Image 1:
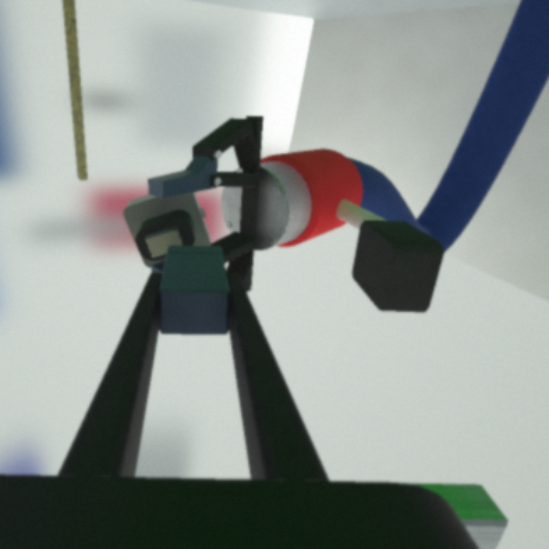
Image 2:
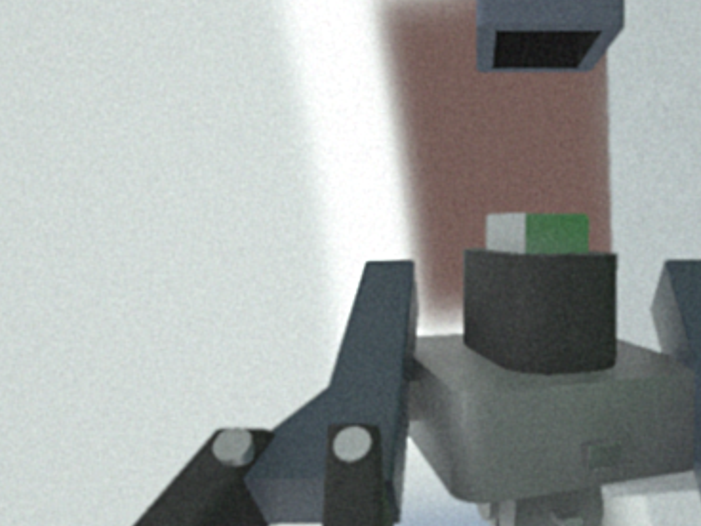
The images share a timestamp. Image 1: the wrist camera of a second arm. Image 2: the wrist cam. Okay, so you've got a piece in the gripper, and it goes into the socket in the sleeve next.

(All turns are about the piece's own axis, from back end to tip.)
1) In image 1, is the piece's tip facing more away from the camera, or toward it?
toward

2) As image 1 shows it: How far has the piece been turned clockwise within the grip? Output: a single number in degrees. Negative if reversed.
-19.3

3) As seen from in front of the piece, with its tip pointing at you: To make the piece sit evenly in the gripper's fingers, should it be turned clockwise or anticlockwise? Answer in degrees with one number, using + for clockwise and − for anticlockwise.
19.3
